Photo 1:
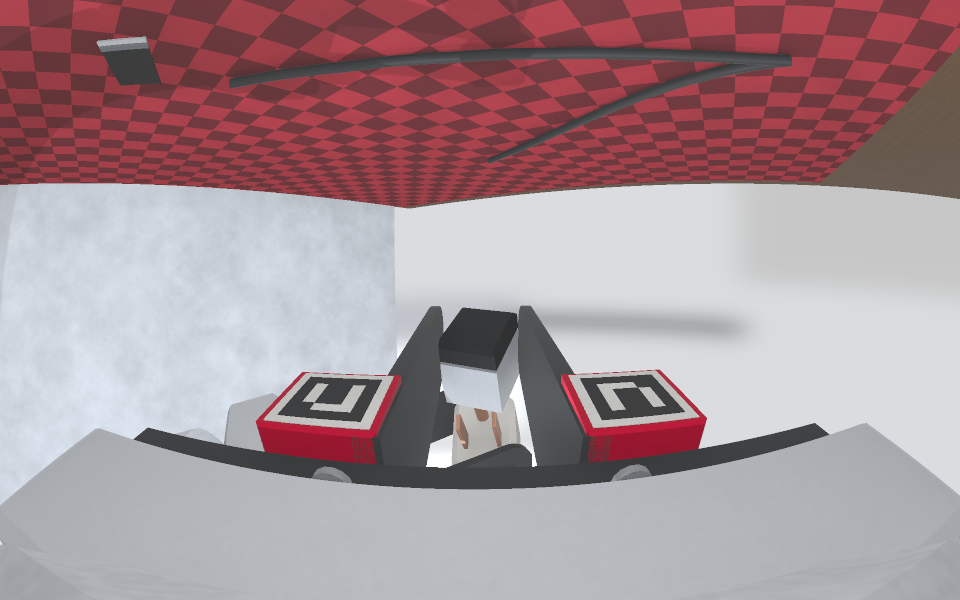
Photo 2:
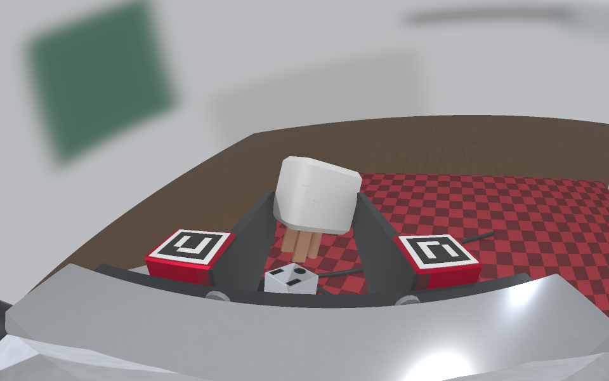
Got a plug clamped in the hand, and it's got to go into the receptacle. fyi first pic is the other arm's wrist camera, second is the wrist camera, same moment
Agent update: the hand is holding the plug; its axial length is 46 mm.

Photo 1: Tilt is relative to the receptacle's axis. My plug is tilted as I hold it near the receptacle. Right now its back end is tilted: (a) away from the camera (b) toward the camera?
a

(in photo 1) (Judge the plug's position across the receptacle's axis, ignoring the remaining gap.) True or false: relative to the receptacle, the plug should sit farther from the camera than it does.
False

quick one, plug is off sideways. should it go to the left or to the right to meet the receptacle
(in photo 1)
to the right

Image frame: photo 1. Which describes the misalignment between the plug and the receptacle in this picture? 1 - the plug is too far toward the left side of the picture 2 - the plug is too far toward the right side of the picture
1

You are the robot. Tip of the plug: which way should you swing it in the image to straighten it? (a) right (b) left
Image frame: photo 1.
a

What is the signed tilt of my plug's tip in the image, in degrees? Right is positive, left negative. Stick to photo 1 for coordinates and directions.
-4°
